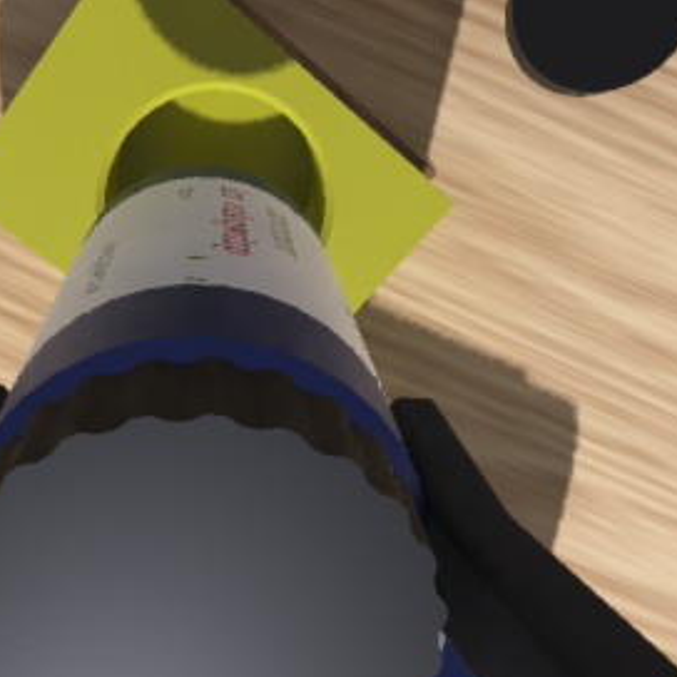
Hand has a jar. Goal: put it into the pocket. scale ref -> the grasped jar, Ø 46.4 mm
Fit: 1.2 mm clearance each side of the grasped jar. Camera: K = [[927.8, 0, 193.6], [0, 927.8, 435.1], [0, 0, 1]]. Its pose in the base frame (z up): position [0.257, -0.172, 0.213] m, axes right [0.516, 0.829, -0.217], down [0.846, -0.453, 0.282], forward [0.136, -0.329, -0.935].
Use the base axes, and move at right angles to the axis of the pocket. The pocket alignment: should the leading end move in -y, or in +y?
+y
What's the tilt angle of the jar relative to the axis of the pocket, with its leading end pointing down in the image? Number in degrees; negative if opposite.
0
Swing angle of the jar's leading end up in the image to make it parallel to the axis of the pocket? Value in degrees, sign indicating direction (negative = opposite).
0
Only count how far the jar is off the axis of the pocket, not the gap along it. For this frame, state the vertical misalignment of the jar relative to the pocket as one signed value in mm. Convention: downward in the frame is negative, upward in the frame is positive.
-6.1 mm
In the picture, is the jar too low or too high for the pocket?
It's too low in the picture.
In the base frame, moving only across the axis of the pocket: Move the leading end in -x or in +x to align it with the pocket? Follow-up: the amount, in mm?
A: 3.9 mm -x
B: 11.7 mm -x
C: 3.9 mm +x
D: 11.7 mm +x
A
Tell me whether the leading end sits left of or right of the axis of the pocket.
Left
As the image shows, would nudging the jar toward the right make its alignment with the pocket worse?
No
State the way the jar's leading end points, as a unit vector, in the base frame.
[-0.25, -0.08, -0.97]
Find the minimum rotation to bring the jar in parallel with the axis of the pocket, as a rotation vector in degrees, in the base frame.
[0, 0, 0]
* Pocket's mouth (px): (214, 208)
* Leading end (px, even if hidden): (203, 293)
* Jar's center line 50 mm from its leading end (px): (198, 409)
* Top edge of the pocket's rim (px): (216, 90)
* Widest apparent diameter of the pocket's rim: 224 px
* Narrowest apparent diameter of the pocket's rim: 221 px
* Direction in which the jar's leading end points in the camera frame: [0.02, -0.45, 0.89]
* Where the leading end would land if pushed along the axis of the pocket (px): (205, 236)
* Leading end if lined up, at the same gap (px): (215, 260)
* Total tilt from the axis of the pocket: 0 deg
